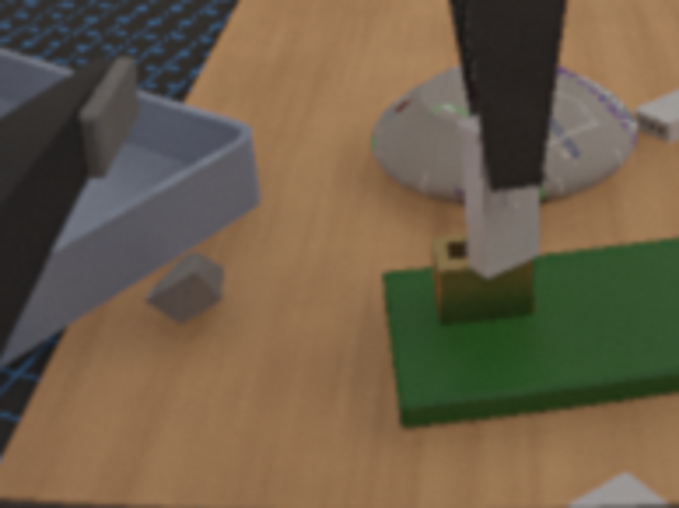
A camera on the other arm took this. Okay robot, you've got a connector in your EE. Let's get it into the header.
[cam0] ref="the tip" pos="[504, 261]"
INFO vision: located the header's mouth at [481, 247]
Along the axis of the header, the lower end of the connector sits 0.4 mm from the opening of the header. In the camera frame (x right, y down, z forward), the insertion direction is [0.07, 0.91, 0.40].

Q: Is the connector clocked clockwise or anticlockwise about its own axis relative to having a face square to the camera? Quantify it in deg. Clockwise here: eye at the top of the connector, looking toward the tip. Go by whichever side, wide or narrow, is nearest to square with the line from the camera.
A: 36 deg anticlockwise
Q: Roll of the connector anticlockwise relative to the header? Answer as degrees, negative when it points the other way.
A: 28
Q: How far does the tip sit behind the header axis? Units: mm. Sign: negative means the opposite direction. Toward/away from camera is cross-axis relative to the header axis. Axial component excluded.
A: -5.9
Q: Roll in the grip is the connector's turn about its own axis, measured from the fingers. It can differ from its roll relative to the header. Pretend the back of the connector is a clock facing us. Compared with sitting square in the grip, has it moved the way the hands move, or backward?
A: It has moved backward, 27°.
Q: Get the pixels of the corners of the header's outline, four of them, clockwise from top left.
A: [445, 242], [512, 235], [517, 252], [449, 260]
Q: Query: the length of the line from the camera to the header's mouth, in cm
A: 22.5 cm
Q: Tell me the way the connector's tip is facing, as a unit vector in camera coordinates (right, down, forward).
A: [0.07, 0.92, 0.39]
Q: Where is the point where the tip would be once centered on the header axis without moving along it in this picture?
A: [481, 245]
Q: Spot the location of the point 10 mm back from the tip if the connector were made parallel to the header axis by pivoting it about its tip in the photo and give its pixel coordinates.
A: [502, 214]
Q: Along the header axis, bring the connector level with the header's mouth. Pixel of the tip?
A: [504, 263]
